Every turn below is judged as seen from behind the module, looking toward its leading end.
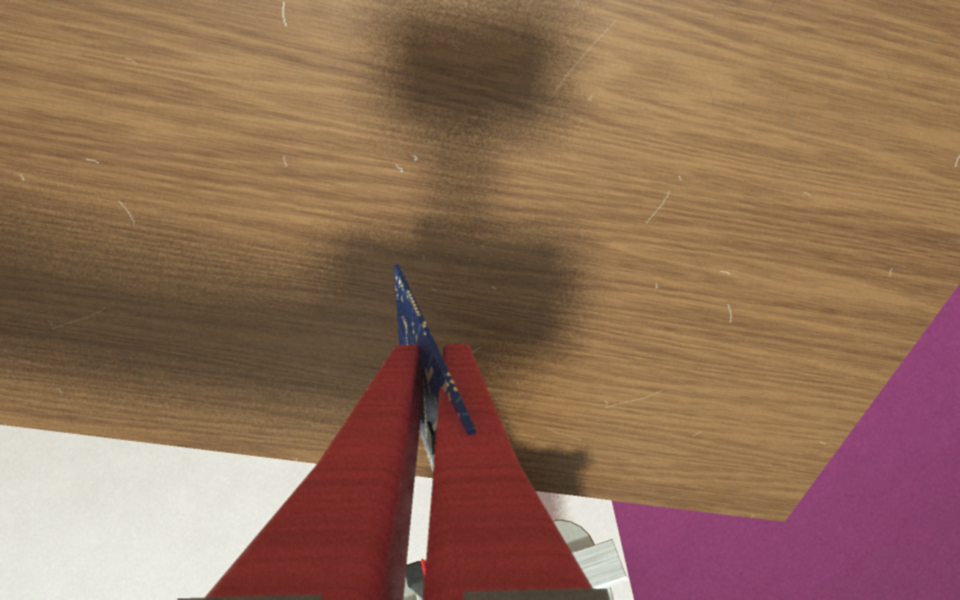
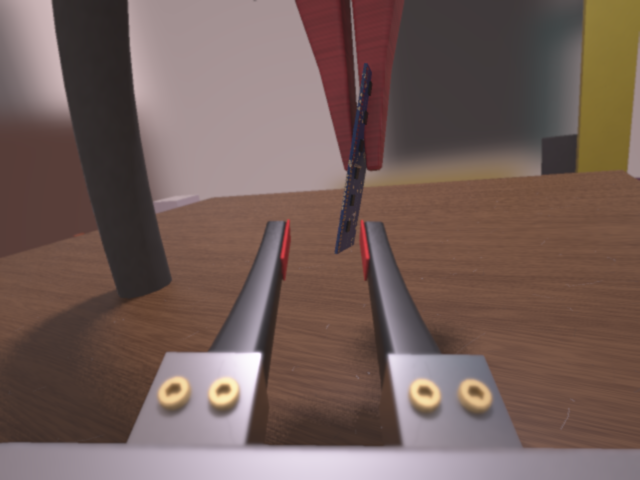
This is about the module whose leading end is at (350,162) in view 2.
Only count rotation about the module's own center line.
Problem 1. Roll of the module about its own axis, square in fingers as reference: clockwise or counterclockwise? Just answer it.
Counterclockwise
